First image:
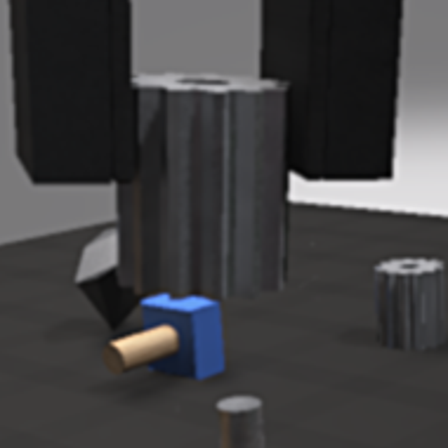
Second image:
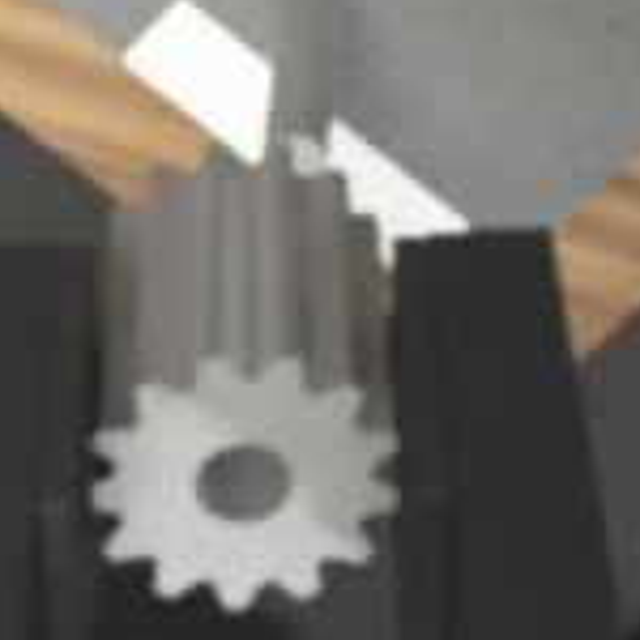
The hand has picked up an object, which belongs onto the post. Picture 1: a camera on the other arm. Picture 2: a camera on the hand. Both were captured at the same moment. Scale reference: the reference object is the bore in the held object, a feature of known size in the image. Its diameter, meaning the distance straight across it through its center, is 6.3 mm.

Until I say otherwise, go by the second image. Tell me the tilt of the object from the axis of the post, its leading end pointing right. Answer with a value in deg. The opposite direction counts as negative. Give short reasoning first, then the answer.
Leading end at (242, 256)
20 mm back along its center line: (243, 453)
If it were straight, that would be at (219, 441)
The difference has a component of 25.6 px right
At about 15.69 px/mm, that's 25.6 / 15.69 = 1.6 mm
Its tail end leans asin(1.6 / 20) = 5° that way, so its leading end points left
So: -5
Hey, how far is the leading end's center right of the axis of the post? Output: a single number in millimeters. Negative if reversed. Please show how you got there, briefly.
Leading end at (242, 256), post at (293, 167)
Gap along the axis ≈ 15.2 mm
Pushed straight on, it lands at (257, 139)
Its miss has a component of 39.3 px left
Scale that way ≈ 13.1 px/mm
Offset = 39.3 / 13.1 = 3.0 mm
So: -3.0
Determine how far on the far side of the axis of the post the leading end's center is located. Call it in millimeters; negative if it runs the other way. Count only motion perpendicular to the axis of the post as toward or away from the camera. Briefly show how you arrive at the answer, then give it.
The second image: leading end at (242, 256), post at (293, 167)
The first image: leading end at (202, 280), post at (239, 403)
Let g be the gap along the axis, d the offset away from the second image's camera, and s the offset to the right in the second image
s ≈ -3.0 mm
In the second image it looks 6.5 mm out along the axis: 0.54 g + 0.84 d + 0.01 s = 6.5
In the first image it looks 15.0 mm out along the axis: 0.95 g - 0.31 d + 0.04 s = 15.0
Solving: g = 15.3 mm, d = -2.0 mm
So: -2.0
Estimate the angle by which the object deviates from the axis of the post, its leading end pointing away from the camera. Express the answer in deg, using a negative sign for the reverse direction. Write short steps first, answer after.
Leading end at (242, 256)
20 mm back along its center line: (243, 453)
If it were straight, that would be at (219, 441)
The difference has a component of 10.1 px farther from the camera
At about 13.02 px/mm, that's 10.1 / 13.02 = 0.8 mm
Its tail end leans asin(0.8 / 20) = 2° that way, so its leading end points closer to the camera
So: -2
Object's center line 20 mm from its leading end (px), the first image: (203, 107)
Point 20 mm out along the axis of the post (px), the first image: (226, 240)
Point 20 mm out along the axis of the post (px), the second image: (277, 327)
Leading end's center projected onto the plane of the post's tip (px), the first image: (212, 401)
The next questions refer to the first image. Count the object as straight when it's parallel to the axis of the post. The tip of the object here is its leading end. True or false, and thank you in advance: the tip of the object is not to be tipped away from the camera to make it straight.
True
